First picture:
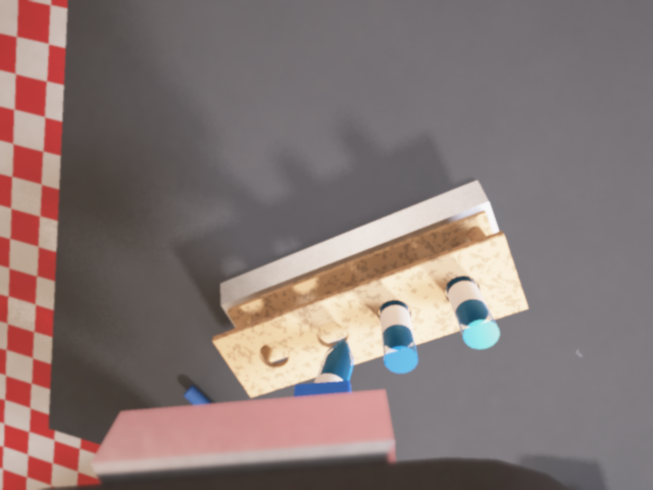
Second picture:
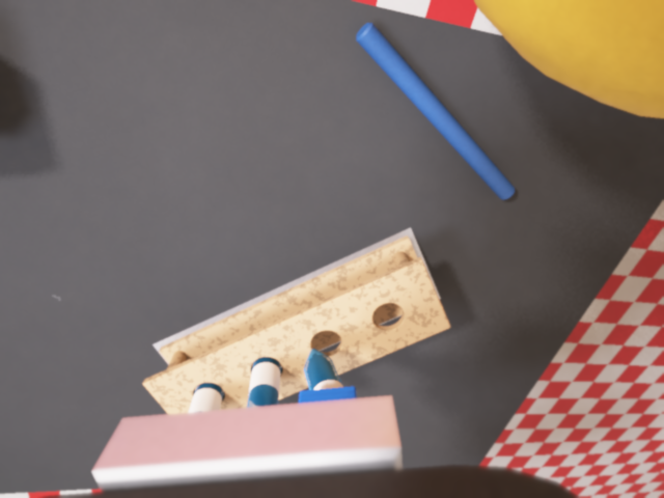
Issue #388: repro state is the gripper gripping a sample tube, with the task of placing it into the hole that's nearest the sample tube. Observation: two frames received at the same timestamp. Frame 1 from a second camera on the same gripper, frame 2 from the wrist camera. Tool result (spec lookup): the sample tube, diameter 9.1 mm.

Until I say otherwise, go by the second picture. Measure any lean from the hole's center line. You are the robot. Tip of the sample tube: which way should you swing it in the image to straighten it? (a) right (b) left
a
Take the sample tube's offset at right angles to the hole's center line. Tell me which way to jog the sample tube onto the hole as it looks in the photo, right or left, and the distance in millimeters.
Right, 4.4 millimeters
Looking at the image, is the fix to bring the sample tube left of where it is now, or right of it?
The fix is to bring it right.
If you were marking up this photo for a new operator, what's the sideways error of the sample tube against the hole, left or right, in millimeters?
Left, 4.4 mm
